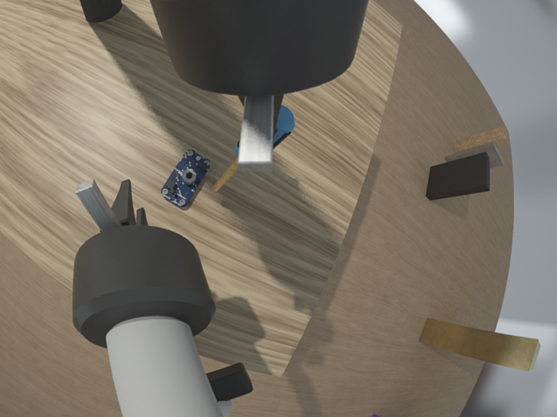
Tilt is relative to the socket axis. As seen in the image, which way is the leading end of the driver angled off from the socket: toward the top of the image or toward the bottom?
bottom
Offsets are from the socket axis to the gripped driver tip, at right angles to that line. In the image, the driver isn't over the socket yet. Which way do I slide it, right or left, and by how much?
Left, 27.6 mm
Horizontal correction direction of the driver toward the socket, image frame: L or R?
L
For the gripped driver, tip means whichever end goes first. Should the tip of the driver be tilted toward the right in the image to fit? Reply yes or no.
yes
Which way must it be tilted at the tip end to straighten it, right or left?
right
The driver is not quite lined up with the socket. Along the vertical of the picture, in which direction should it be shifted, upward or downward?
Upward
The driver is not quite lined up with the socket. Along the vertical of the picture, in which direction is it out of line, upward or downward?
Downward
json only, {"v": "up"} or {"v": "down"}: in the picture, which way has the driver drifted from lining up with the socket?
{"v": "down"}
